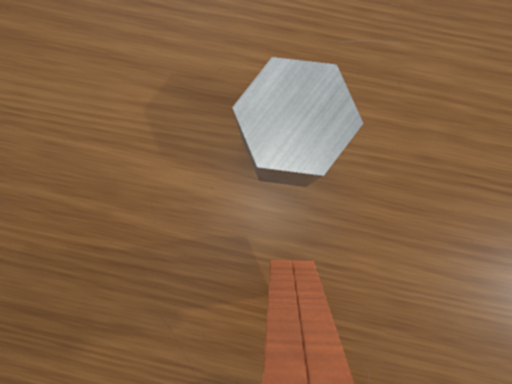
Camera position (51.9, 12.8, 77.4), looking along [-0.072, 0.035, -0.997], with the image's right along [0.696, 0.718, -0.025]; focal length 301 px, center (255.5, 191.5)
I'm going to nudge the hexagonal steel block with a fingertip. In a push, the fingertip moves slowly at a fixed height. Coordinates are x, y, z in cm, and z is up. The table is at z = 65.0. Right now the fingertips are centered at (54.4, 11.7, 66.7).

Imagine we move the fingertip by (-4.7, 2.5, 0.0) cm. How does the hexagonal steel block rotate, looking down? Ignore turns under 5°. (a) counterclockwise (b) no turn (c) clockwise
c
